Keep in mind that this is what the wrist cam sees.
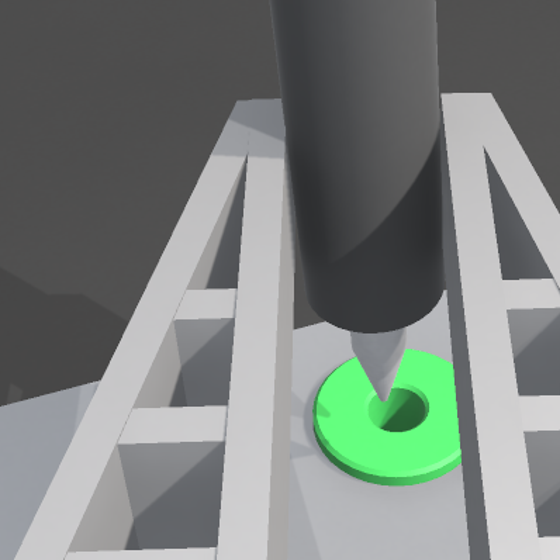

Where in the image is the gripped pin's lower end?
(383, 398)
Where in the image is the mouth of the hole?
(396, 407)
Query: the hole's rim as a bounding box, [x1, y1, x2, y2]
[367, 385, 425, 429]
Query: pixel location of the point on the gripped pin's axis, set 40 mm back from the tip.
(356, 43)
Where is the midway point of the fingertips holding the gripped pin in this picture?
(365, 157)
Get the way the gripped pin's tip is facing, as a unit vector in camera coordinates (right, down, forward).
[0.06, 0.76, 0.64]
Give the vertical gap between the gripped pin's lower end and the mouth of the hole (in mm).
7.1 mm
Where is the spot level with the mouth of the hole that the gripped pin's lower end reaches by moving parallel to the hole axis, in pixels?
(384, 447)
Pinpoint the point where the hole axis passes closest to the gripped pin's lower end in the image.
(395, 357)
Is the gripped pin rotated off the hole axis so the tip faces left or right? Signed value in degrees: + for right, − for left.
2
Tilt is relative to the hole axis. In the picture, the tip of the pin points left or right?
right
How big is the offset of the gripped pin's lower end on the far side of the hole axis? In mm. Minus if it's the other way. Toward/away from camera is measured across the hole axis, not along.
-5.1
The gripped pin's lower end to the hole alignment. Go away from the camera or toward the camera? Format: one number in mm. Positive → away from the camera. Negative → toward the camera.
5.1
